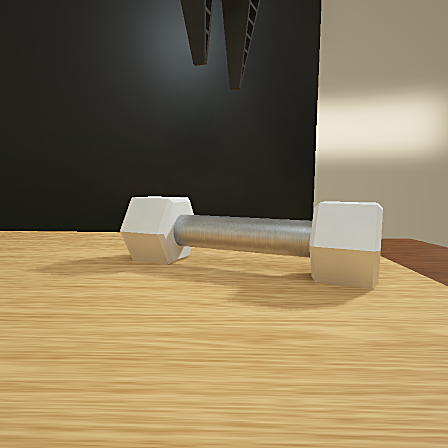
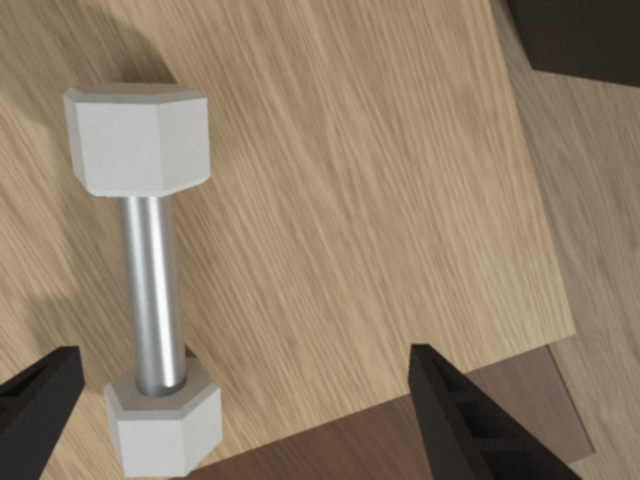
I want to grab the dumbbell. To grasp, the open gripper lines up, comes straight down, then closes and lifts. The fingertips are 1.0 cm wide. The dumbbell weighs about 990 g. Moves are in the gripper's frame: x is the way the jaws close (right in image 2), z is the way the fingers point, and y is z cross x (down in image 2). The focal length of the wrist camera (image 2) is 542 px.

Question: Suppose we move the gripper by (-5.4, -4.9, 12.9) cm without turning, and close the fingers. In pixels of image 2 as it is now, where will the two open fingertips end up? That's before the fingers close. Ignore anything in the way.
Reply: (46, 73) and (222, 75)

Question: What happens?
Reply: A finger catches its edge, and pushes it aside.

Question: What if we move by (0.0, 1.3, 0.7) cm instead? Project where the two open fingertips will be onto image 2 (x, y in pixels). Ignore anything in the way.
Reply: (101, 395) and (399, 391)

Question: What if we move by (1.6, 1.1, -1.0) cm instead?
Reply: (155, 439) and (492, 434)

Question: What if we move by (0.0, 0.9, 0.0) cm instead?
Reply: (88, 399) and (405, 396)
